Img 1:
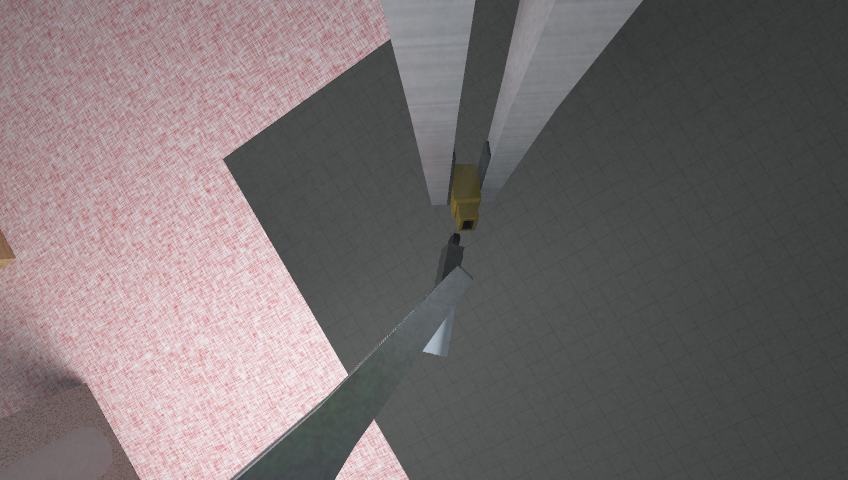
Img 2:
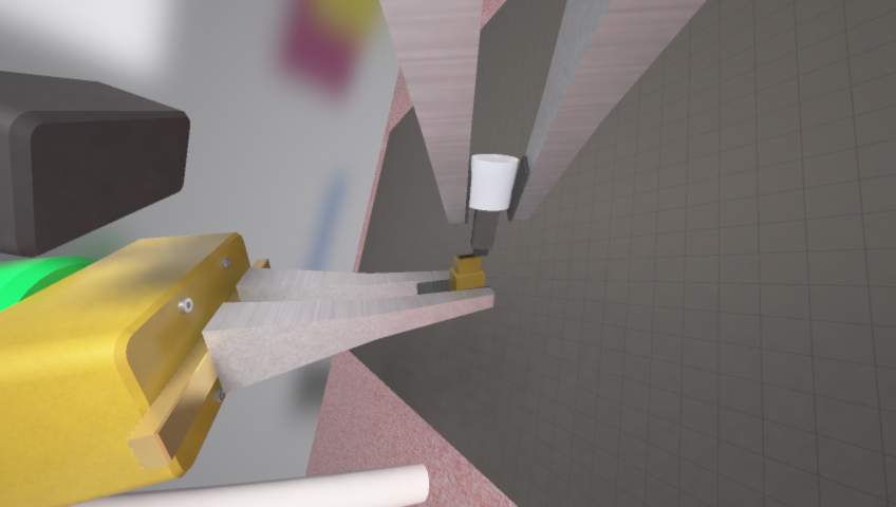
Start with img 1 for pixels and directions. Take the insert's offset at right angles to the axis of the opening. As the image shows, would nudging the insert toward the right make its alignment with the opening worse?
No
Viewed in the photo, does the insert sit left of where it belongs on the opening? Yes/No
Yes
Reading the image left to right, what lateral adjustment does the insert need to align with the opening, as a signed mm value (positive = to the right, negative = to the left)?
+5.4 mm
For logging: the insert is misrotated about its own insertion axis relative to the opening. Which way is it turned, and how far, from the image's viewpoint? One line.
clockwise 16 degrees
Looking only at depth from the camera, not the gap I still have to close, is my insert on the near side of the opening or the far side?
It's on the far side.
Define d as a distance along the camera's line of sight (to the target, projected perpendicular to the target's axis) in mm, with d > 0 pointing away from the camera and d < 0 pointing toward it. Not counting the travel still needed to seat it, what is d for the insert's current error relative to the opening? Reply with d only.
3.7
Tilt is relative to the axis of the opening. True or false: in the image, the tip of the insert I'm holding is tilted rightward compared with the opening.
True
